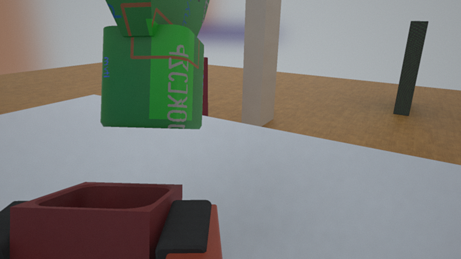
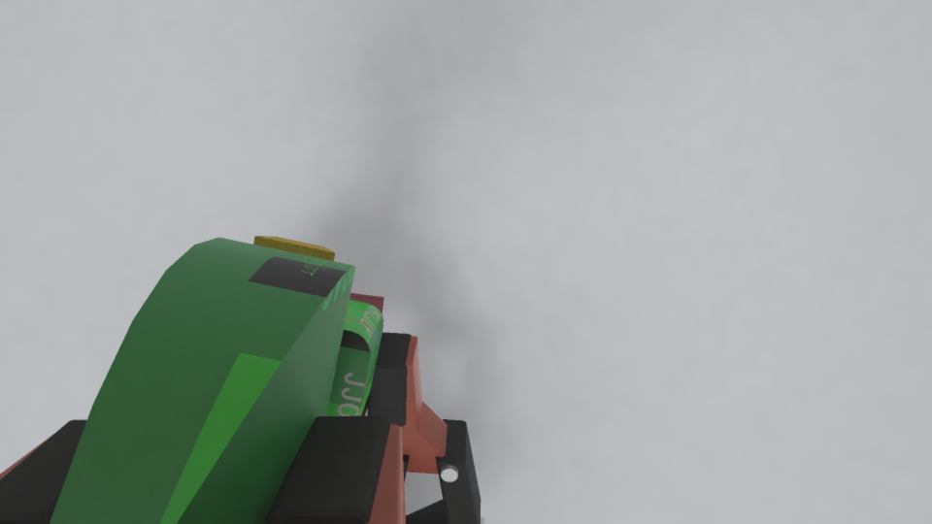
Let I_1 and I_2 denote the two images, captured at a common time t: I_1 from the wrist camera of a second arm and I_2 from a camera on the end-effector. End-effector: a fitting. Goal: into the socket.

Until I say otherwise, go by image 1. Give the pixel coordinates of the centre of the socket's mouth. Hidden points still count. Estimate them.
(111, 193)
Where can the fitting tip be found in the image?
(154, 128)
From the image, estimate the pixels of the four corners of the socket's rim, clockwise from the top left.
(26, 205), (88, 183), (174, 185), (143, 208)
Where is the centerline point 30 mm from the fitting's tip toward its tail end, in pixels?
(158, 21)
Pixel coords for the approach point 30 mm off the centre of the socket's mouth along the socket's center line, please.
(112, 71)
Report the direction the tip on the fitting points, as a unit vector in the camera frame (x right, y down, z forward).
[-0.03, 1.00, -0.01]
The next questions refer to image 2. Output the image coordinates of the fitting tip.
(325, 345)
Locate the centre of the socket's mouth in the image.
(306, 370)
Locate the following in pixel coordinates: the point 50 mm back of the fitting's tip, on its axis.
(259, 441)
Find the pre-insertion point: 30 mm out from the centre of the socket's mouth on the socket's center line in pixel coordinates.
(270, 419)
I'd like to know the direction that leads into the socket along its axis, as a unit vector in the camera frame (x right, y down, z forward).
[-0.01, -0.15, 0.99]
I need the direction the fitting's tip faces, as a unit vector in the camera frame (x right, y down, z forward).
[-0.03, -0.13, 0.99]
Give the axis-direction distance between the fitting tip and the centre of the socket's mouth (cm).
1.61 cm
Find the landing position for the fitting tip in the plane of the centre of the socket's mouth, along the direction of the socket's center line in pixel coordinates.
(339, 326)
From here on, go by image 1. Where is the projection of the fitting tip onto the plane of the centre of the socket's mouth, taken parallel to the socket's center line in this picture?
(154, 185)
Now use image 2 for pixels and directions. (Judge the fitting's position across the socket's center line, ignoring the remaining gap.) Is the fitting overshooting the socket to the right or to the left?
right
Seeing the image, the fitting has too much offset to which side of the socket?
The right
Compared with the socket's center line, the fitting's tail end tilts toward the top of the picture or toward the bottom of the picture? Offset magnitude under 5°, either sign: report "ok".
ok
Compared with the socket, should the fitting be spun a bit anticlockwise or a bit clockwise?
anticlockwise
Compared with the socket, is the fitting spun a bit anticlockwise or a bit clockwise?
clockwise
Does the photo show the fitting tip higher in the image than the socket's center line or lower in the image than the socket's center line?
Higher
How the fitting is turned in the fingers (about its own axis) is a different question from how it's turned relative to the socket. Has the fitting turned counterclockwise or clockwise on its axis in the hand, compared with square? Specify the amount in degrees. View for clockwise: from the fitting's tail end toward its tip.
Clockwise, 13°
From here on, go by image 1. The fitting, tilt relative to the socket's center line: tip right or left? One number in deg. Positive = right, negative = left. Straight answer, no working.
-1
